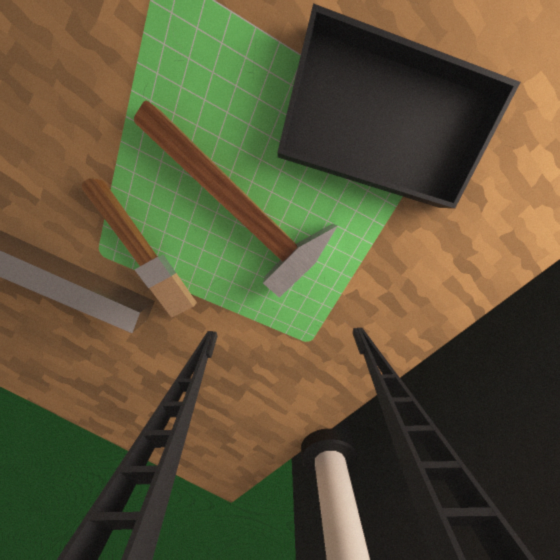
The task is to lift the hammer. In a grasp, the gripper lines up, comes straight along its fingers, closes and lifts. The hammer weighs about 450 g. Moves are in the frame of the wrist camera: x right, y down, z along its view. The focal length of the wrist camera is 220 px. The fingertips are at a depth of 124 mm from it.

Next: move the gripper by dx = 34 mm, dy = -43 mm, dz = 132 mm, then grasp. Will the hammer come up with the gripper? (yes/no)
no
